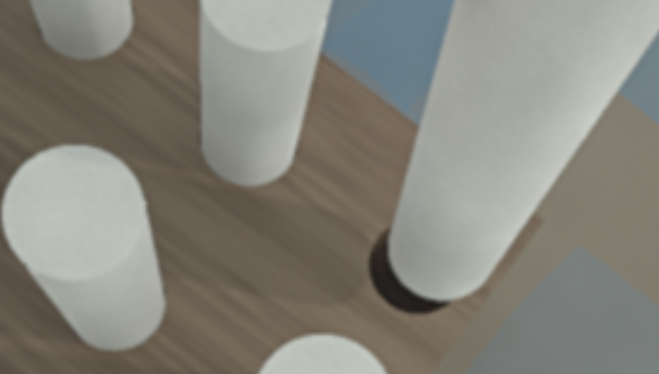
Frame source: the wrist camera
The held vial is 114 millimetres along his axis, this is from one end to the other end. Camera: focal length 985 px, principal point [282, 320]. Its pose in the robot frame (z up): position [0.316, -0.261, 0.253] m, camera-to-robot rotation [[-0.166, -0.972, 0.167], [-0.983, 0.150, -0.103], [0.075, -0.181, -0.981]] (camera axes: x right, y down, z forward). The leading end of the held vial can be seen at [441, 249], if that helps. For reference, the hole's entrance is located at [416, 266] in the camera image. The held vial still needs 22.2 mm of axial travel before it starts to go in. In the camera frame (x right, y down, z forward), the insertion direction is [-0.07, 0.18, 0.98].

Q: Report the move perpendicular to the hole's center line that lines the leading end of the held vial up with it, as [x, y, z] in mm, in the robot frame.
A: [2.0, -0.4, 0.0]
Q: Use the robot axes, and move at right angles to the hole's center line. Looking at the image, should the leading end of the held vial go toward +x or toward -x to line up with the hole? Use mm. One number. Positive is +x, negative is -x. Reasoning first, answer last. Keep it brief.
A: Move to the right ≈ 0.1 mm, along [-0.17, -0.99, 0.00]
Move toward the bottom of the picture ≈ -2.0 mm, along [-0.99, 0.17, 0.00]
x: 0.1 × -0.17 + -2.0 × -0.99 = 2.0 mm
So: 2.0
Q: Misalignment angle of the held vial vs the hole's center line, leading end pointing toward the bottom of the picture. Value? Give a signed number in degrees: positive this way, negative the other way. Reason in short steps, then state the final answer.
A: Leading end at [441, 249]
50 mm back along its center line: [489, 146]
If it were straight, that would be at [525, 158]
The difference has a component of 11.5 px toward the top of the picture
At about 6.87 px/mm, that's 11.5 / 6.87 = 1.7 mm
Its top leans asin(1.7 / 50) = 2° that way, so its leading end points toward the bottom of the picture
So: 2
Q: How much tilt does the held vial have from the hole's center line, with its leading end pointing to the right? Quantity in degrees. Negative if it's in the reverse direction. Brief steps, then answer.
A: Leading end at [441, 249]
50 mm back along its center line: [489, 146]
If it were straight, that would be at [525, 158]
The difference has a component of 34.7 px to the left
At about 7.08 px/mm, that's 34.7 / 7.08 = 4.9 mm
Its top leans asin(4.9 / 50) = 6° that way, so its leading end points to the right
So: 6
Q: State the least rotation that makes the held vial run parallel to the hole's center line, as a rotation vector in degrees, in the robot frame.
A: [5, -3, 0]
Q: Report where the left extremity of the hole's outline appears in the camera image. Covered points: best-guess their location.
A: [368, 265]
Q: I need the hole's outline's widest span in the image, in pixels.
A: 98 px
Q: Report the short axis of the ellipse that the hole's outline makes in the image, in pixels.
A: 93 px
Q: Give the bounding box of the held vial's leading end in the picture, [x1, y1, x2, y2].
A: [393, 204, 489, 295]
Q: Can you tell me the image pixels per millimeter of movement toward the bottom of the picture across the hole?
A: 4.6
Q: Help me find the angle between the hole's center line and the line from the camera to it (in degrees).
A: 18 deg
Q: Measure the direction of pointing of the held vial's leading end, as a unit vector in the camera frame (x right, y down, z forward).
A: [0.02, 0.21, 0.98]
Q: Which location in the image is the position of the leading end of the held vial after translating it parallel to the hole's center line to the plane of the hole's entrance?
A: [416, 276]
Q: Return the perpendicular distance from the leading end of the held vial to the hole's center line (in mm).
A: 2.1 mm
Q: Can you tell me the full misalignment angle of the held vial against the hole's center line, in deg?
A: 6 deg
